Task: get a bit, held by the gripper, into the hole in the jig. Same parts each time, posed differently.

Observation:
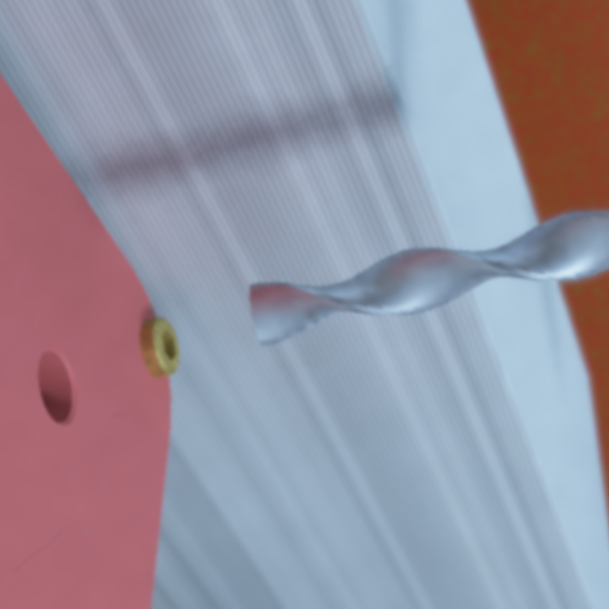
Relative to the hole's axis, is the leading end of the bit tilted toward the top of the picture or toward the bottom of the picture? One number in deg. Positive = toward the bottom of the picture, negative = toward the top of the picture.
0

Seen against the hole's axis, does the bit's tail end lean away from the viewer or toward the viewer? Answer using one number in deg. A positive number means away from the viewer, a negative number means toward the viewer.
0

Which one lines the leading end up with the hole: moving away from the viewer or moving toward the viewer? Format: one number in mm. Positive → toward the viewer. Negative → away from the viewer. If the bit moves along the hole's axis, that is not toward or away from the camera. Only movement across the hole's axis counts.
-0.3

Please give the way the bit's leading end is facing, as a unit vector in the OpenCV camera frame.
[-0.95, 0.22, 0.21]

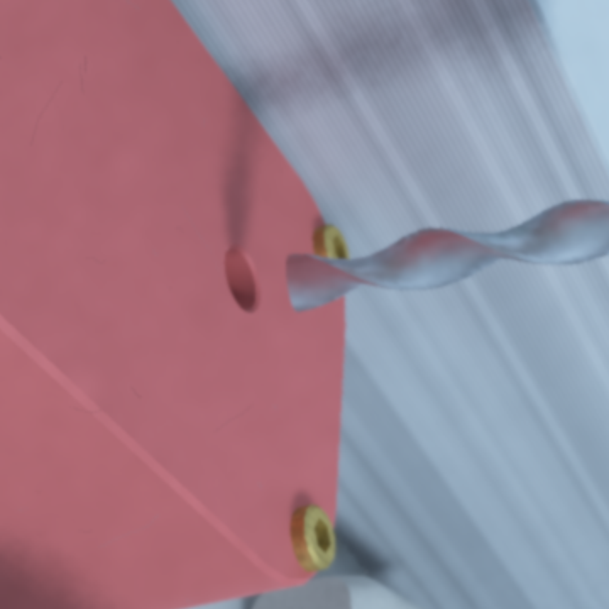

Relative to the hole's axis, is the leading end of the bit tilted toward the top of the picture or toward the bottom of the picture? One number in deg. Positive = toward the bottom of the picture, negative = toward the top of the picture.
-5

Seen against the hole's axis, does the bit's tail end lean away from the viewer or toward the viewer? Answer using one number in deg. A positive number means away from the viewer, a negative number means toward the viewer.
-5

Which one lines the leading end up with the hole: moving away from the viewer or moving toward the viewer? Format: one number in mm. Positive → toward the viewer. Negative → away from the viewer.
-4.6

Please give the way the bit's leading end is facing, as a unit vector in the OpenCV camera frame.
[-0.89, 0.18, 0.41]

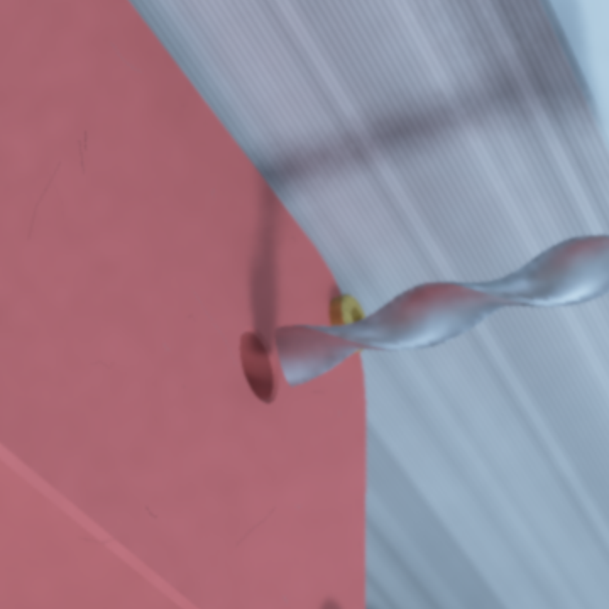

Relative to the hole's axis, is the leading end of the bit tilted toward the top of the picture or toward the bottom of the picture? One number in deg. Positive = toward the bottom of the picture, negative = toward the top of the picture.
0

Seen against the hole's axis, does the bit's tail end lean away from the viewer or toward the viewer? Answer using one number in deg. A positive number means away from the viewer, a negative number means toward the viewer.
0

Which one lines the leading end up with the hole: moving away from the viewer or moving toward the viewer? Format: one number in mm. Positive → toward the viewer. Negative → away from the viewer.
0.0

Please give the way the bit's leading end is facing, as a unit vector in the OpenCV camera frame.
[-0.90, 0.29, 0.31]

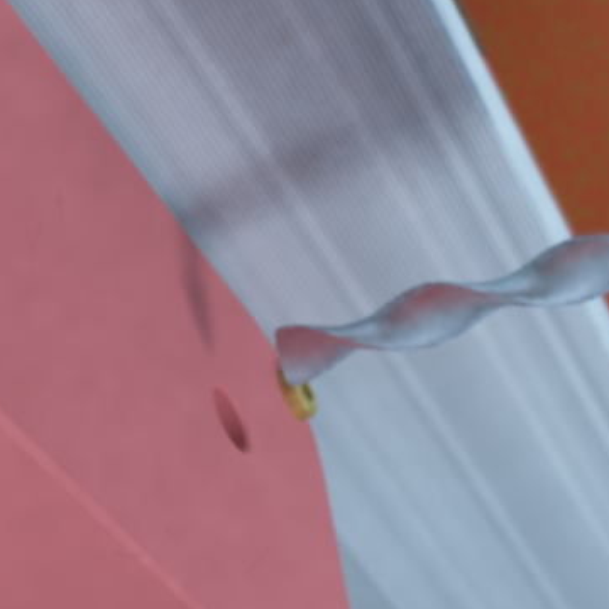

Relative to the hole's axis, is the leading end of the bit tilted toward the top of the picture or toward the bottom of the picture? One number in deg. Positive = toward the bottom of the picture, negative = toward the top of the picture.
-8

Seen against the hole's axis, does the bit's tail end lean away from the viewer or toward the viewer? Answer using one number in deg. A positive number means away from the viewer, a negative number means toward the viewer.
-10

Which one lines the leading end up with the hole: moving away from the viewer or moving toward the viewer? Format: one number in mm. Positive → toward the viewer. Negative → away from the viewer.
-2.8

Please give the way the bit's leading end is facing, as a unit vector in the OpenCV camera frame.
[-0.90, 0.29, 0.31]

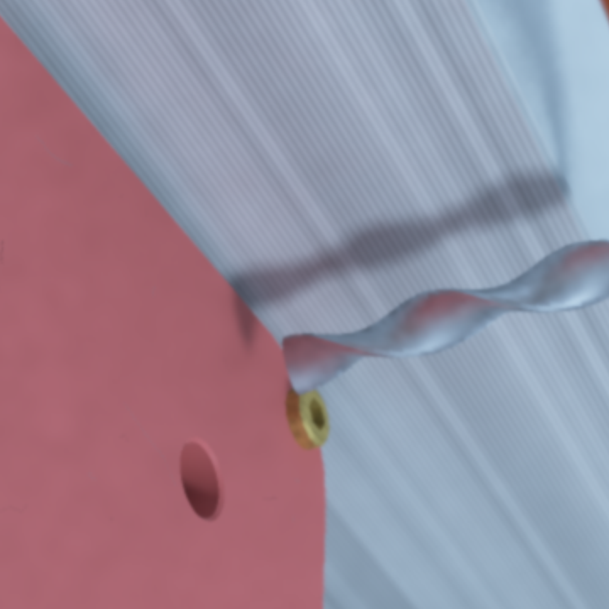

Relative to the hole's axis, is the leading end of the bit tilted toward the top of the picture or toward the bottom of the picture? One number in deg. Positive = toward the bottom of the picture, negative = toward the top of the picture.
1

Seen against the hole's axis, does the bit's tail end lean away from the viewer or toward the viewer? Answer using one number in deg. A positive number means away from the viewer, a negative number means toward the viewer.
-1

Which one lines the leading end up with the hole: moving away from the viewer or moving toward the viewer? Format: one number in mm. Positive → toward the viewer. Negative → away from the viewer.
9.7

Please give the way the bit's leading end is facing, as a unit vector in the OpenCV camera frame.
[-0.89, 0.31, 0.33]

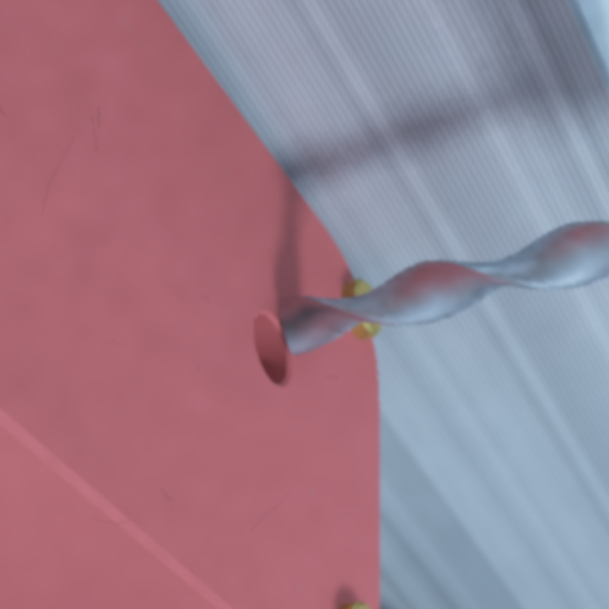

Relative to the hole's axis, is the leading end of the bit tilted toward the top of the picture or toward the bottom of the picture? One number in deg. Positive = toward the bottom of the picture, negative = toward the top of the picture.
-3

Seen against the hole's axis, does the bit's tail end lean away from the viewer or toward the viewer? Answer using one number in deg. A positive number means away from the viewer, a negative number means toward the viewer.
-3

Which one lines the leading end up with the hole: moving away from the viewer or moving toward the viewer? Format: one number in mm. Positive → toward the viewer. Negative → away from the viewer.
3.4

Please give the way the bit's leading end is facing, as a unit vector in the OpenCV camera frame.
[-0.90, 0.25, 0.36]

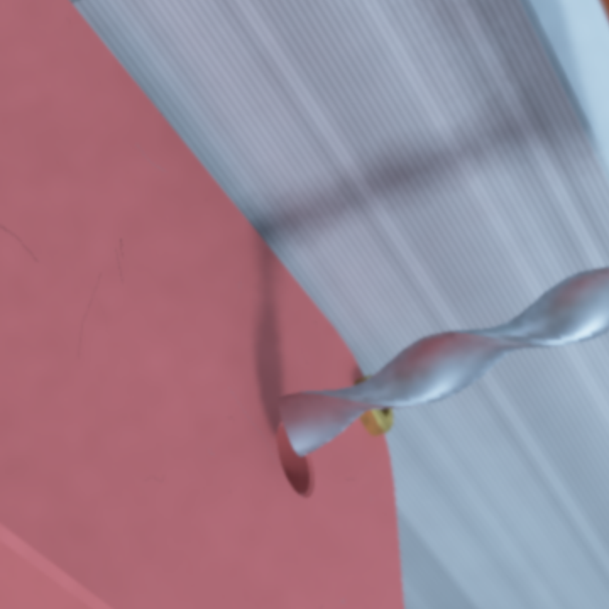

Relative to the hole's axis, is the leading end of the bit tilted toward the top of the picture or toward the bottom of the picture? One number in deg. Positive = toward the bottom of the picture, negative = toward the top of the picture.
3

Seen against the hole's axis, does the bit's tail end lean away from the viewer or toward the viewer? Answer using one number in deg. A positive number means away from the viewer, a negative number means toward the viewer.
2

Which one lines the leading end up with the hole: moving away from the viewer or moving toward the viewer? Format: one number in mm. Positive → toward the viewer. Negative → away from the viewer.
-3.3

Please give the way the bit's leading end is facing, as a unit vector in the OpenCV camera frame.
[-0.89, 0.39, 0.23]

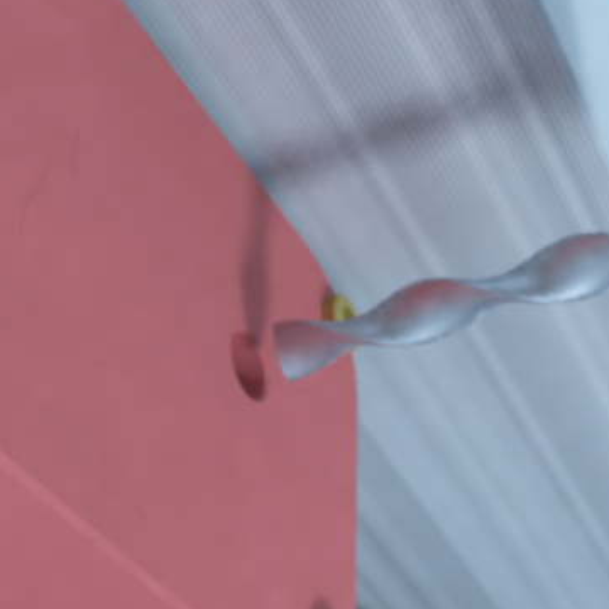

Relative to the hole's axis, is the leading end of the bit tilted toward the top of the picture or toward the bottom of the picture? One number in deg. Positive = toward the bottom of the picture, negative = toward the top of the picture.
0

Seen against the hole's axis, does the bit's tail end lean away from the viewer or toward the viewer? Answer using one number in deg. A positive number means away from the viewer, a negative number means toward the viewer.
0

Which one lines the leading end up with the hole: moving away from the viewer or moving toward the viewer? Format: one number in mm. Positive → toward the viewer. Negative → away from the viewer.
-0.2

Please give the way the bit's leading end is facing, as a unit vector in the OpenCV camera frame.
[-0.91, 0.29, 0.31]
